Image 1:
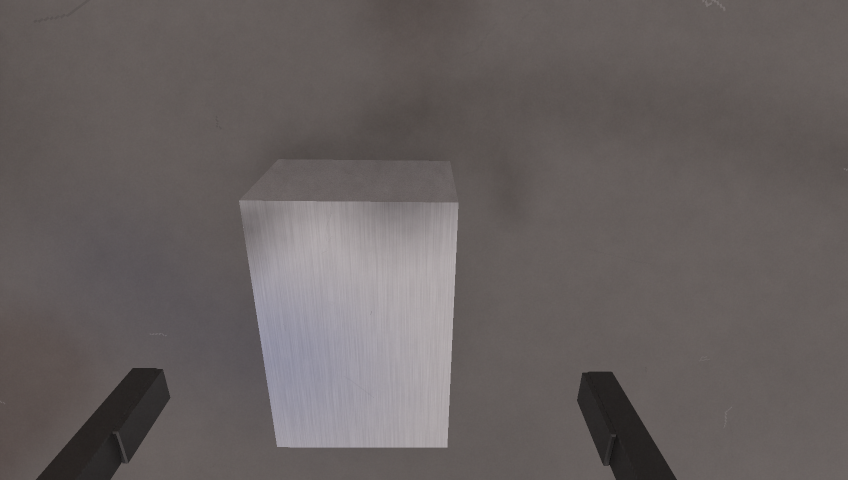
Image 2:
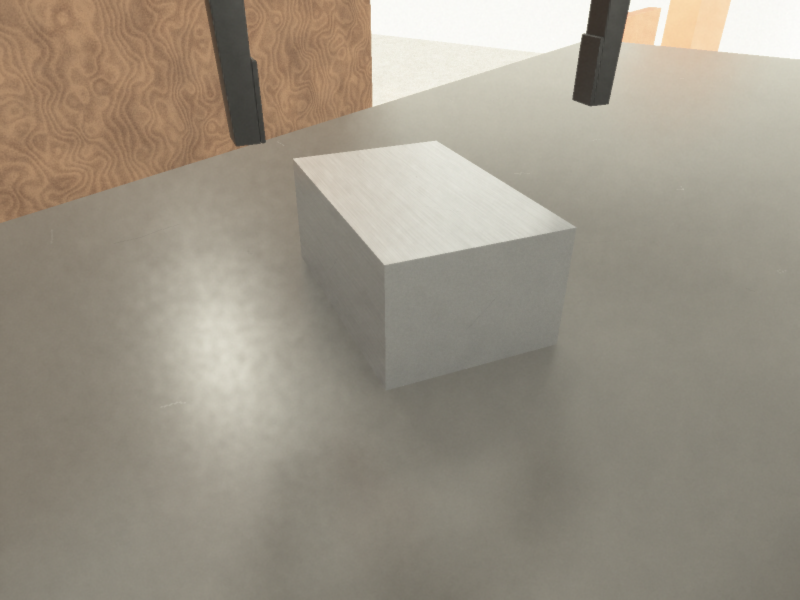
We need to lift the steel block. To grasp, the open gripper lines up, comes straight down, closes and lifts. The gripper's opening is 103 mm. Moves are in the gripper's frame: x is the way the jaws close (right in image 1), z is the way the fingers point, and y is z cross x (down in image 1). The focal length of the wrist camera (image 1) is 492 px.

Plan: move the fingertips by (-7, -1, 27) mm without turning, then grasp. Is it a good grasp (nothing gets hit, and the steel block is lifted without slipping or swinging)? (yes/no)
yes

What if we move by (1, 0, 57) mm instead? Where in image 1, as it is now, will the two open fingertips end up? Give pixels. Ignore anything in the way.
(244, 272) and (533, 275)

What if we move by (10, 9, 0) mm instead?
(213, 410) and (612, 412)

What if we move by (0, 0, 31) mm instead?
(214, 314) and (549, 317)

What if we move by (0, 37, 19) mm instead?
(219, 432) and (543, 434)

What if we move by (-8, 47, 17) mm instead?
(197, 461) and (518, 462)
